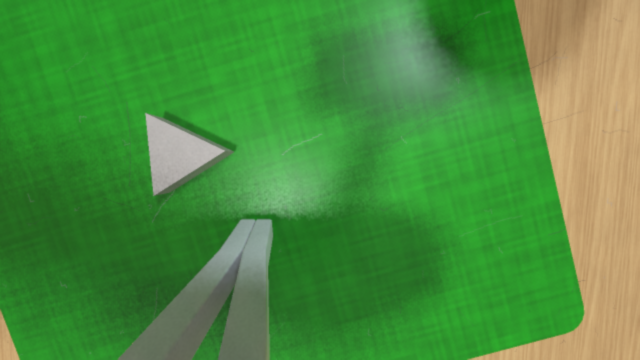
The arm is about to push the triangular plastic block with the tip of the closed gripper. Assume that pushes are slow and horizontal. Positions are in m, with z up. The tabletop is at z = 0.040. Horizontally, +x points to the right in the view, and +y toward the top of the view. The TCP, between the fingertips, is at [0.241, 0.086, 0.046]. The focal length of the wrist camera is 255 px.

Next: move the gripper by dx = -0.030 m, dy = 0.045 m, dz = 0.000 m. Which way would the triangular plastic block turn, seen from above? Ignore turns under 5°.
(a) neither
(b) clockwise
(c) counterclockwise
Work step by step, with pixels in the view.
The push goes from [256, 228] to [195, 141].
In the view, it goes mostly up.
The center of mass is at [182, 154].
The push's line passes right of the center of mass.
Pushing up, right of the center of mass, turns it counterclockwise.
Answer: c
